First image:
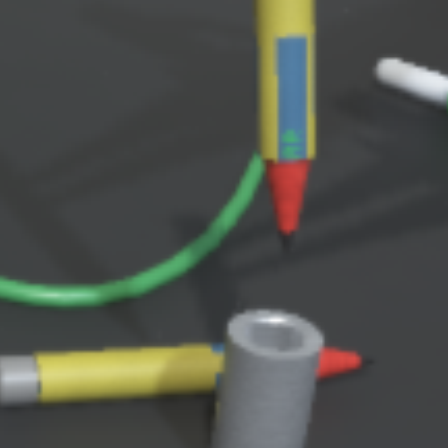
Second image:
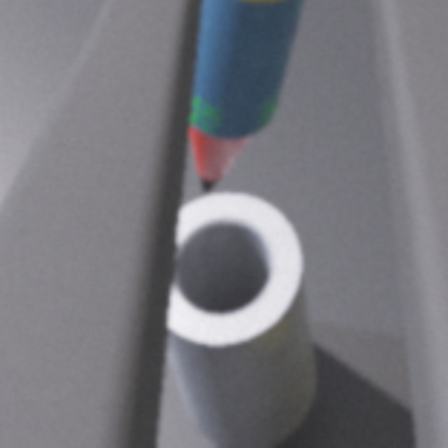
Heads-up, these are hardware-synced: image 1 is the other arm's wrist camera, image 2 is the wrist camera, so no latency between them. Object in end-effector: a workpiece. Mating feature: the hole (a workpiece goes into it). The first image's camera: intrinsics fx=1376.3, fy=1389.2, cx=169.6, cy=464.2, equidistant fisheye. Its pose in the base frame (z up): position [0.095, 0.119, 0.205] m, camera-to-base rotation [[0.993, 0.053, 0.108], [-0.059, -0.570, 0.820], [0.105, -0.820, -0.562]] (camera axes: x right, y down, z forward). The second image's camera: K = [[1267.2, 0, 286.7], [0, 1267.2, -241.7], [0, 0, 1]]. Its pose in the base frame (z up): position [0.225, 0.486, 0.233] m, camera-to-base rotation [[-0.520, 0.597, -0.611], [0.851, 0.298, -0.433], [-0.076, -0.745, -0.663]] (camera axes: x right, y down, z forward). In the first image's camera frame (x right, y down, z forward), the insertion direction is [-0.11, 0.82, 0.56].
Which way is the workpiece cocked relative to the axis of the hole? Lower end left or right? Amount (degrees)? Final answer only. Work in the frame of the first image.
Right, 9°
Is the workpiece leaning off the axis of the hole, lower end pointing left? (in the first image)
No
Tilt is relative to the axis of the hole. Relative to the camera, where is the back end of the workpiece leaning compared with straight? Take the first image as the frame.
Away from the camera
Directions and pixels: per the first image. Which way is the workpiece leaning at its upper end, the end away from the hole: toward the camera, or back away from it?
Back away from it
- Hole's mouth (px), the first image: (275, 334)
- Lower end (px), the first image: (287, 253)
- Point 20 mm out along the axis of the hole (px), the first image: (287, 261)
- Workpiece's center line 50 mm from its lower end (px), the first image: (284, 45)
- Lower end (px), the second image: (206, 189)
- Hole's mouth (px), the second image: (223, 265)
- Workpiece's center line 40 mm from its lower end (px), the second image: (242, 21)
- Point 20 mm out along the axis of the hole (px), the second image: (208, 199)
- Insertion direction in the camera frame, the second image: [0.08, 0.74, 0.66]
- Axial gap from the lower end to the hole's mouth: 2.22 cm
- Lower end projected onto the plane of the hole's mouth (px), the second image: (223, 262)
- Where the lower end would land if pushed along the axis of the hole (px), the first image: (274, 334)
